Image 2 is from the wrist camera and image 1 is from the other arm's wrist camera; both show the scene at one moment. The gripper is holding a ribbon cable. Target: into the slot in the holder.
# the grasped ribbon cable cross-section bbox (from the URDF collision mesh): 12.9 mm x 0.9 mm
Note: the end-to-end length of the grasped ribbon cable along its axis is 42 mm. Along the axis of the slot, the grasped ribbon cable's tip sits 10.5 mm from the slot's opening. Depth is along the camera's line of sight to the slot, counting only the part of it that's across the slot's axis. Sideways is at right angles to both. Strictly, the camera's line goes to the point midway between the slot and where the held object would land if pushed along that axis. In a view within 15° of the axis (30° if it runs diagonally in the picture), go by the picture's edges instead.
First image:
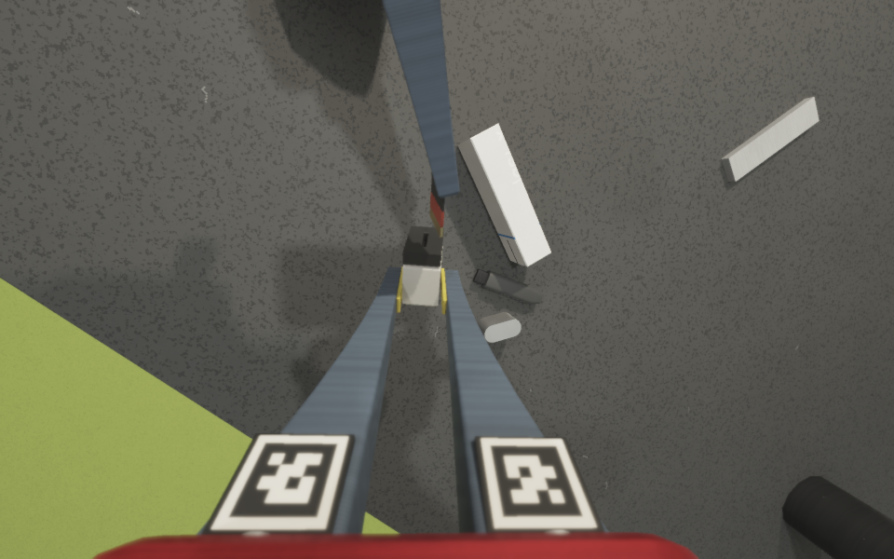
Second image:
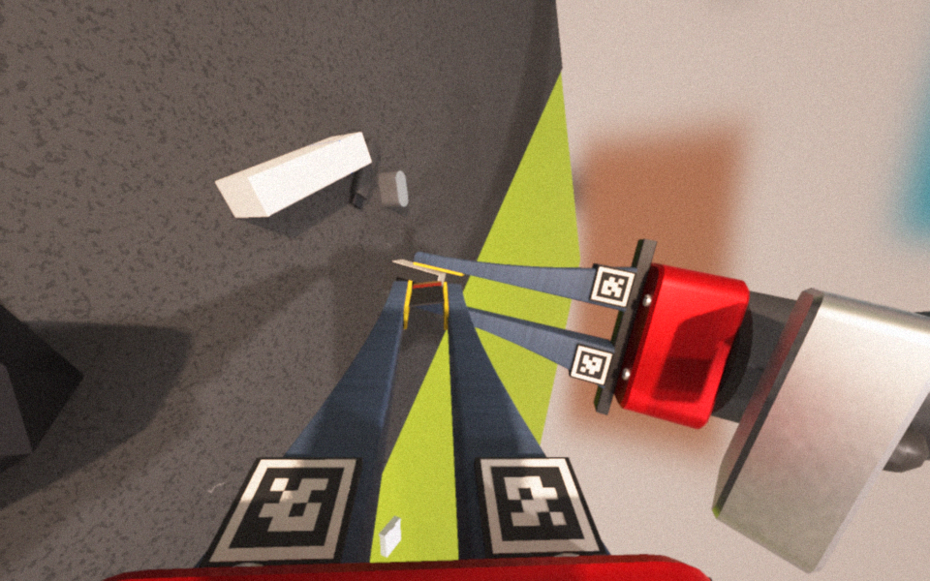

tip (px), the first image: x=436, y=226
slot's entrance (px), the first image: x=425, y=239
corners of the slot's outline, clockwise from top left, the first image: x=424, y=232, x=428, y=232, x=425, y=246, x=421, y=246
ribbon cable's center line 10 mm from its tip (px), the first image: x=437, y=201
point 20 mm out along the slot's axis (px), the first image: x=427, y=188
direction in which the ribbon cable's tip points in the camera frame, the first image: [-0.06, 0.71, 0.70]
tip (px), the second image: x=427, y=283
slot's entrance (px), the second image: x=408, y=282
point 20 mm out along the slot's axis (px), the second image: x=394, y=287
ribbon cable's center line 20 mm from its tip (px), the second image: x=427, y=291
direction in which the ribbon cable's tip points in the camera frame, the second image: [-0.09, -0.20, 0.98]
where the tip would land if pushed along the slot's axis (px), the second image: x=433, y=280
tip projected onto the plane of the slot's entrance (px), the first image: x=434, y=252
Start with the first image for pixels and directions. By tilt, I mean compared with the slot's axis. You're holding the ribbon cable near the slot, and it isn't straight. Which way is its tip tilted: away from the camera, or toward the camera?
away
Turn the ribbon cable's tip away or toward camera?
toward
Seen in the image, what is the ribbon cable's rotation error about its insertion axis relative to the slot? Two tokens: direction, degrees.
anticlockwise 20
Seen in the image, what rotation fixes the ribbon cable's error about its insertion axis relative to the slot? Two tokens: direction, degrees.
clockwise 20
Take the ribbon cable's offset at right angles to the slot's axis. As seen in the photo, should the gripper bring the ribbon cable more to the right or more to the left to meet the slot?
It should bring it more to the left.
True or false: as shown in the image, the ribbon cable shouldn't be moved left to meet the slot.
False
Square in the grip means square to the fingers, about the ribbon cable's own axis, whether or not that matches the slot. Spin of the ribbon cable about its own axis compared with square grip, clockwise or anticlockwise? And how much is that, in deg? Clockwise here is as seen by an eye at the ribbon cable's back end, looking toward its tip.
9 deg anticlockwise
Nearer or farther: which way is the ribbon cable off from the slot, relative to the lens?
Nearer
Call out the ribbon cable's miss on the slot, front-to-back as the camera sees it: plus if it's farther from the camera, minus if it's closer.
-12.0 mm
